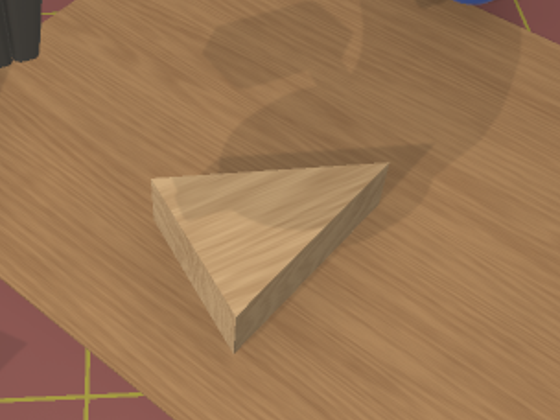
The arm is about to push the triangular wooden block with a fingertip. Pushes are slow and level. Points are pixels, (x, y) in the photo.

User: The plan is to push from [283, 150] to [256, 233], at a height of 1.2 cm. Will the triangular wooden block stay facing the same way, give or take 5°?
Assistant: Yes
